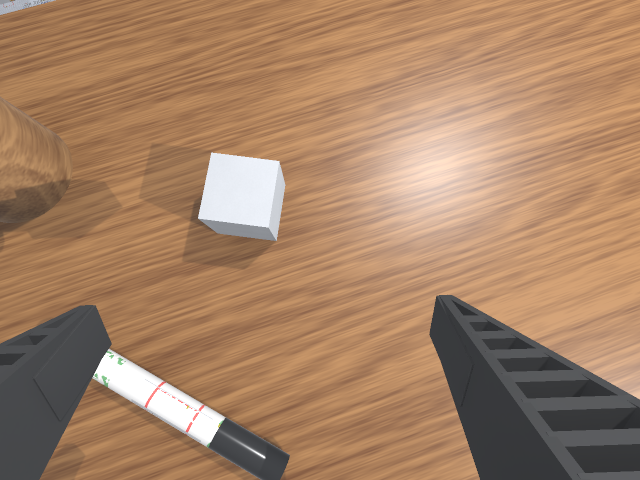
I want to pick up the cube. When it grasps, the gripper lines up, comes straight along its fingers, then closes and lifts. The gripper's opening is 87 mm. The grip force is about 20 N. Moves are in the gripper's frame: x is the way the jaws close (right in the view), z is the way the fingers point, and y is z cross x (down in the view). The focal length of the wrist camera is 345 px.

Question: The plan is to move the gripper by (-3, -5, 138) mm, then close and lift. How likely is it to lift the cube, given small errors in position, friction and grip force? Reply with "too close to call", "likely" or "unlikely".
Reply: too close to call

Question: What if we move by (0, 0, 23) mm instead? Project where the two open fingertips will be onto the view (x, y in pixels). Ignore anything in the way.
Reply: (141, 275) and (410, 267)

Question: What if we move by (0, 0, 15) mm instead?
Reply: (132, 289) and (418, 281)

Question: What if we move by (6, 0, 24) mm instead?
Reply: (162, 272) and (428, 264)

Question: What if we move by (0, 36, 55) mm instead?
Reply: (192, 300) and (383, 294)
